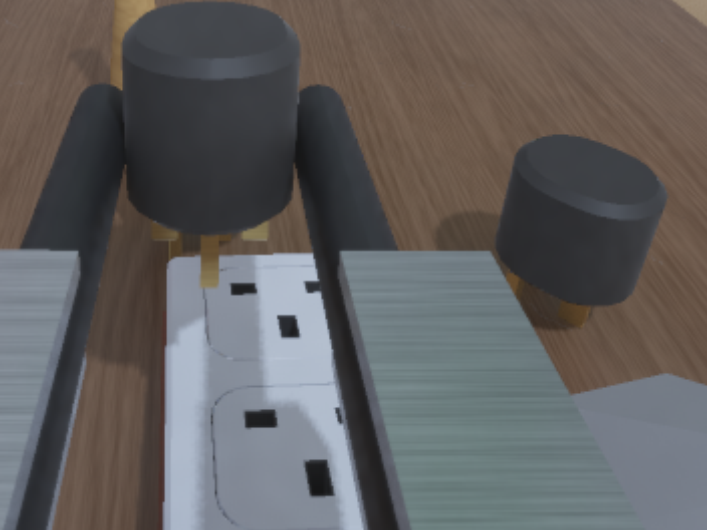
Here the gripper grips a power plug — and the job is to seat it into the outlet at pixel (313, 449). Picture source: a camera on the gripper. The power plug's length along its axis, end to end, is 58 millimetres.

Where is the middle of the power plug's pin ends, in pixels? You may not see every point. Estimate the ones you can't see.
(209, 258)
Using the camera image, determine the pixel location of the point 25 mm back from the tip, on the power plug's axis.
(210, 165)
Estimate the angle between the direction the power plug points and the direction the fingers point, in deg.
90
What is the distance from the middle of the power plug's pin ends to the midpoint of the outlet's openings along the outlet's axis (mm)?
35.7
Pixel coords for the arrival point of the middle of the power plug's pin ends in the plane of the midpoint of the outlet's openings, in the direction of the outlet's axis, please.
(208, 377)
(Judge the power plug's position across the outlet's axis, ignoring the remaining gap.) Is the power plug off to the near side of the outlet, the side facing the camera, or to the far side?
far
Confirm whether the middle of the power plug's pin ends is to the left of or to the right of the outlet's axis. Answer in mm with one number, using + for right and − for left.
-25.6
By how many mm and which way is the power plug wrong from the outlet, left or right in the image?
25.6 mm left
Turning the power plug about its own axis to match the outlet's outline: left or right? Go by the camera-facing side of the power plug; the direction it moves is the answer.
right
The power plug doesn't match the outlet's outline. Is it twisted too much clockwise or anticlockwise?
clockwise
